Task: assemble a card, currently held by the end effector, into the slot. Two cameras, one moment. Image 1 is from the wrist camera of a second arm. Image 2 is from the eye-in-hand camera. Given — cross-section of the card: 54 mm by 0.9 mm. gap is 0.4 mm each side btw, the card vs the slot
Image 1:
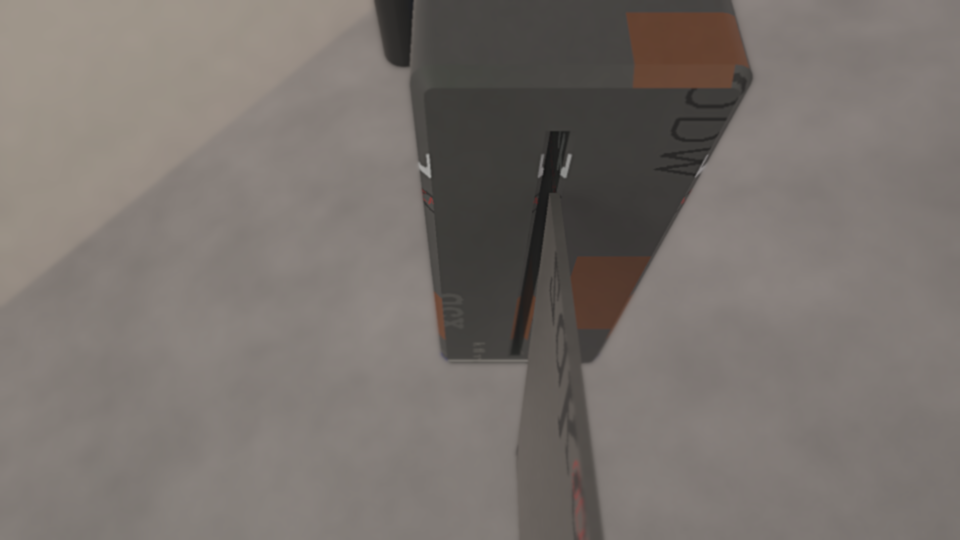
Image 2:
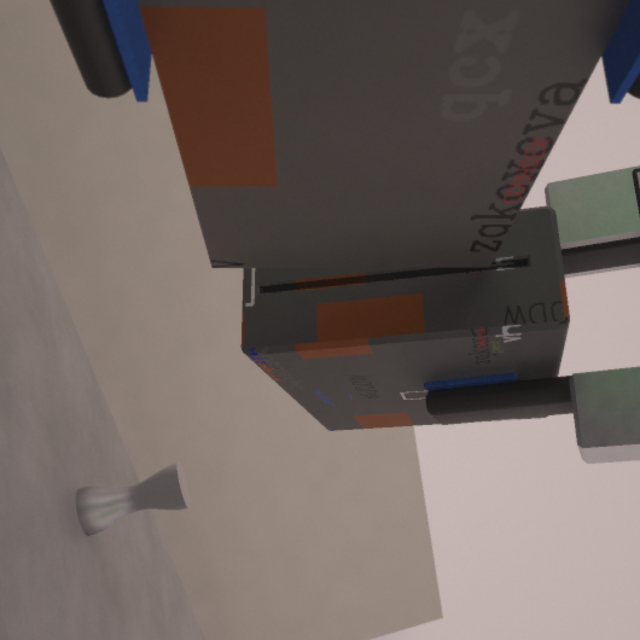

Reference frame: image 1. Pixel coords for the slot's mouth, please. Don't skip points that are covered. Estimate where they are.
[530, 282]
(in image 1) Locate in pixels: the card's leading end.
[531, 356]
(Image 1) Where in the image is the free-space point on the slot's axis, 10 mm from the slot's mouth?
[534, 361]
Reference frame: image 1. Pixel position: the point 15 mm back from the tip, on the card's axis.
[539, 472]
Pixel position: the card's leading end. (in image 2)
[351, 266]
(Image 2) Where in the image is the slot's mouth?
[388, 275]
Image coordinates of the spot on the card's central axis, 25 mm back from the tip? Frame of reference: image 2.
[359, 200]
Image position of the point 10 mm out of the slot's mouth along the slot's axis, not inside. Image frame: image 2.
[380, 254]
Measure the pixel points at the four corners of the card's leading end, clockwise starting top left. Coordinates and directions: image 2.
[219, 264], [481, 263], [482, 268], [219, 268]
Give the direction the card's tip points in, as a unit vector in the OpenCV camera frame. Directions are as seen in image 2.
[-0.02, 0.36, 0.93]
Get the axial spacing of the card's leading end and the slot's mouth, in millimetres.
7.2
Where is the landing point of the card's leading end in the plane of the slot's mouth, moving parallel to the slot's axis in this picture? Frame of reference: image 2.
[358, 280]
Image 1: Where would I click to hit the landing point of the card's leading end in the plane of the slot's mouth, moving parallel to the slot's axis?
[528, 303]
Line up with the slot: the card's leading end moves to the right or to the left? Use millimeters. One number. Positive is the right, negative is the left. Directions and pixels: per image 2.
6.0
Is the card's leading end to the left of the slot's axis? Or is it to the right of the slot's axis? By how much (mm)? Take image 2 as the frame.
6.0 mm left
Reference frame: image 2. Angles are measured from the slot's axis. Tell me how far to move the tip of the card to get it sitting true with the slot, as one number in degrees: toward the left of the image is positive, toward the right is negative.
-14°
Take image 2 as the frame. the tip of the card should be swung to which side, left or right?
right
